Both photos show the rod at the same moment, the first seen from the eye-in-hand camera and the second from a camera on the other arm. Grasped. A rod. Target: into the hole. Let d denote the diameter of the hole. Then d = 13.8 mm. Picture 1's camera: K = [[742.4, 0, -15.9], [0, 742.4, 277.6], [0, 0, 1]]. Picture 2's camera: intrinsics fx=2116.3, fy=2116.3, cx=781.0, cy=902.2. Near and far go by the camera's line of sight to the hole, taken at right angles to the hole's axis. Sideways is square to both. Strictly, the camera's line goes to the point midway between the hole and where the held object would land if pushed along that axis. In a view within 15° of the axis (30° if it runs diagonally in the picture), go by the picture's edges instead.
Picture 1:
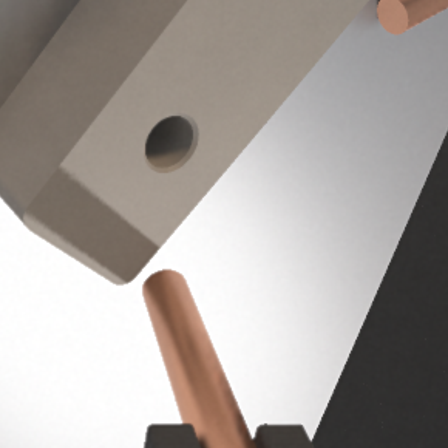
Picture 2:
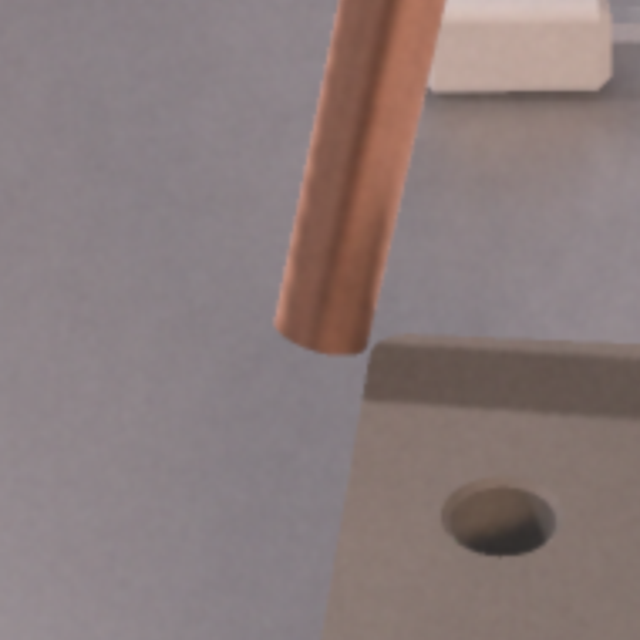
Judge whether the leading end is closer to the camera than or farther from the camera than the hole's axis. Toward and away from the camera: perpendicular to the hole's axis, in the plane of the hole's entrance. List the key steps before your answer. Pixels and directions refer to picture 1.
Picture 1: leading end at [164, 288], hole at [171, 143]
Picture 2: leading end at [321, 333], hole at [502, 515]
Let g be the gap along the axis, d the offset away from picture 1's camera, and s the offset downward in picture 1
s ≈ 29.8 mm
In picture 1 it looks 21.0 mm out along the axis: 0.64 g + 0.76 d - 0.09 s = 21.0
In picture 2 it looks -23.3 mm across the axis (right is positive): -0.99 d + 0.12 s = -23.3
Solving: g = 4.8 mm, d = 27.1 mm
=> Farther
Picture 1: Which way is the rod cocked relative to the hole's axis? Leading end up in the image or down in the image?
Up
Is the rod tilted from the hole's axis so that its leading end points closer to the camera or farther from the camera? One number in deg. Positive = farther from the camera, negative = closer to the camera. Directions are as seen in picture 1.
15
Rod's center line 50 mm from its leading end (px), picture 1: [209, 413]
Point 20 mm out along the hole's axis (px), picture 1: [218, 174]
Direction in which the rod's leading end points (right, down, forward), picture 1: [0.01, -0.53, 0.85]
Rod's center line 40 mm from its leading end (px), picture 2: [383, 41]
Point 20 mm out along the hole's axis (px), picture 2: [496, 388]
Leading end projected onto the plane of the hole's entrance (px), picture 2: [324, 363]
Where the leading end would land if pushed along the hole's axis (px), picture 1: [155, 279]
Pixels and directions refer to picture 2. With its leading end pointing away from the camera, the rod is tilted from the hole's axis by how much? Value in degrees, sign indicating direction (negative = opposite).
-11
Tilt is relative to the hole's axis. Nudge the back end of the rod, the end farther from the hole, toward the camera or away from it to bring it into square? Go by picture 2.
Toward the camera
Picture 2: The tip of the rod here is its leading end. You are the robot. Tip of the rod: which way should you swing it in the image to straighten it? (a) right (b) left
a
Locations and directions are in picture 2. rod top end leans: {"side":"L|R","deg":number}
{"side":"R","deg":17}
